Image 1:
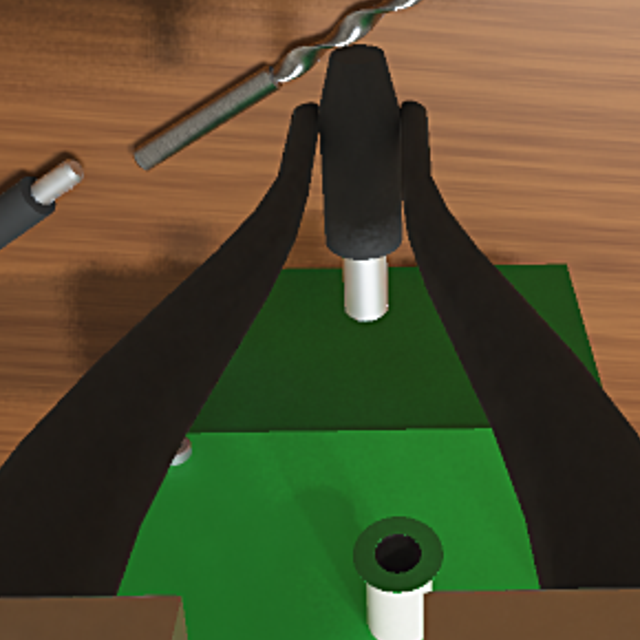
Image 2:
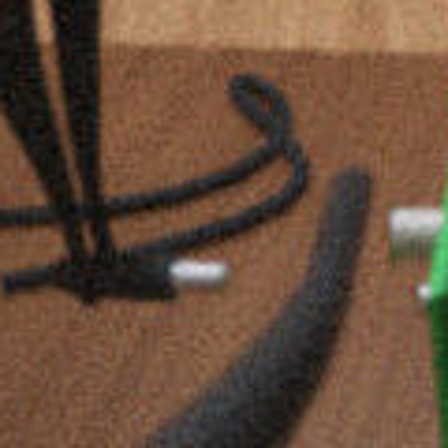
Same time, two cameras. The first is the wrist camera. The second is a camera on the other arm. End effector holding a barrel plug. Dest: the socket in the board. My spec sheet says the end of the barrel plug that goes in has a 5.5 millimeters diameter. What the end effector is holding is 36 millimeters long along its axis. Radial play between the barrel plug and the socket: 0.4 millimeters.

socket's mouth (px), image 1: (398, 553)
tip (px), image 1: (366, 312)
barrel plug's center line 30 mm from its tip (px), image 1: (358, 98)
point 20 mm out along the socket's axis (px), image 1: (395, 435)
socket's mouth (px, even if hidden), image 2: (394, 235)
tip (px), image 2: (227, 278)
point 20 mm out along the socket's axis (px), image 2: (290, 234)
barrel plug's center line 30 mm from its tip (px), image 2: (82, 275)
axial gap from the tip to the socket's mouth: 32.7 mm
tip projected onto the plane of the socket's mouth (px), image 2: (396, 281)
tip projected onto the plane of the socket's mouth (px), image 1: (373, 505)
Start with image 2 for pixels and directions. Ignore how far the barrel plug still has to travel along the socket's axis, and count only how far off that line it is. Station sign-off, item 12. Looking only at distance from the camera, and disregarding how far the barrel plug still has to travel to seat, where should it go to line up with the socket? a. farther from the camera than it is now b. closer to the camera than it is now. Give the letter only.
b
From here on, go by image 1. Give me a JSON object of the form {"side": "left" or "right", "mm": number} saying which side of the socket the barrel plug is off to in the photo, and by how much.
{"side": "left", "mm": 3.1}
